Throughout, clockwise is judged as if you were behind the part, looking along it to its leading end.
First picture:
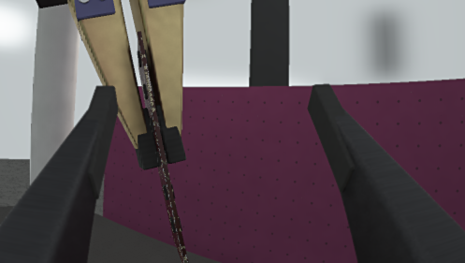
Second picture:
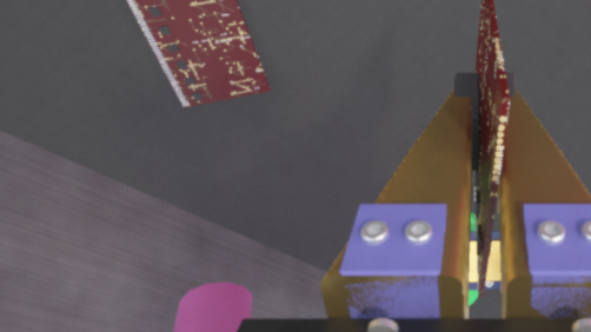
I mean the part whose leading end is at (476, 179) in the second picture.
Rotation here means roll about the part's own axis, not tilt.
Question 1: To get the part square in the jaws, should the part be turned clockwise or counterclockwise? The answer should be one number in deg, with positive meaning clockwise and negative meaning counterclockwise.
2.3

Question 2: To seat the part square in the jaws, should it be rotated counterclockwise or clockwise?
clockwise
